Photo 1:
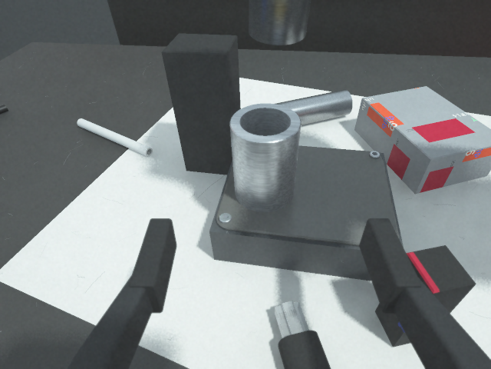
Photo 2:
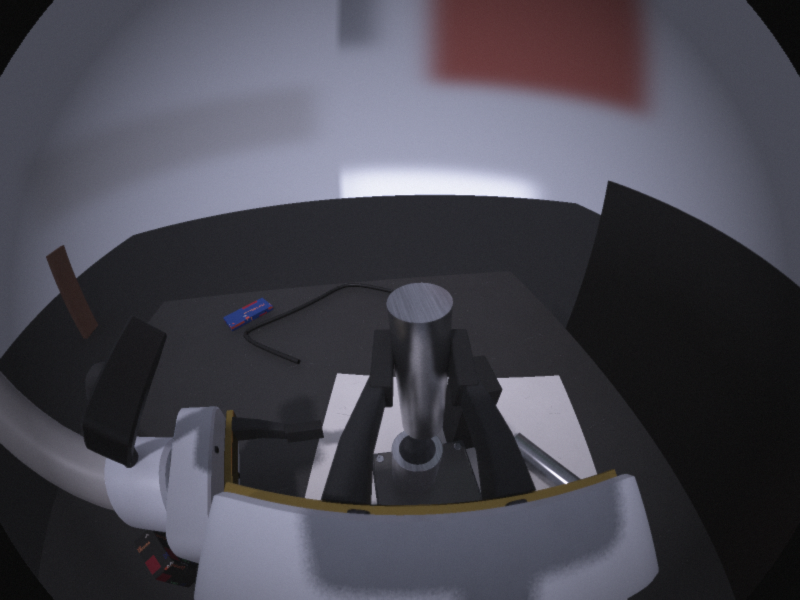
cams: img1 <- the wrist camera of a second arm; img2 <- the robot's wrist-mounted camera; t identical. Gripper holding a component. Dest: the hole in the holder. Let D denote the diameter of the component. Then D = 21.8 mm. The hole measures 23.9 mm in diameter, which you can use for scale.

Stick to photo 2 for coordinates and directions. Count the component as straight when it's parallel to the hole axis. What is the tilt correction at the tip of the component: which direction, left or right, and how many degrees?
Left, 3.6°

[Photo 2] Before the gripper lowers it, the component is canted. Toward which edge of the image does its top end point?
Left

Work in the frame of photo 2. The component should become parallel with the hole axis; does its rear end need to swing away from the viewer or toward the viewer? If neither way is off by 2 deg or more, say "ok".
Away

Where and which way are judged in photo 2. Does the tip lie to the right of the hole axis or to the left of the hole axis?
Right

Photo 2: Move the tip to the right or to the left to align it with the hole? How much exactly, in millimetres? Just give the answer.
1.2 mm left

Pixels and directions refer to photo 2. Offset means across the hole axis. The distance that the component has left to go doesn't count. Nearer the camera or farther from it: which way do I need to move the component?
Farther from it.

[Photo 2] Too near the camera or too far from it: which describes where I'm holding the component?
Too near the camera.
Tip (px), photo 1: x=277, y=31
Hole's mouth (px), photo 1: x=265, y=121
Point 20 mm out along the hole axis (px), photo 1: x=265, y=80
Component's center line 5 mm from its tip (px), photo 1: x=278, y=17
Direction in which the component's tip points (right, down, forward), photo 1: [-0.01, 0.66, 0.75]
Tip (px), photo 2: x=422, y=421
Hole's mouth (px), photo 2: x=417, y=448
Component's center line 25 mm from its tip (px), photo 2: x=422, y=396
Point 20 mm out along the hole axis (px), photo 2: x=419, y=433
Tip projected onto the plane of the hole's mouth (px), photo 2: x=418, y=454
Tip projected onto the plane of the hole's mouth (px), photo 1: x=274, y=121
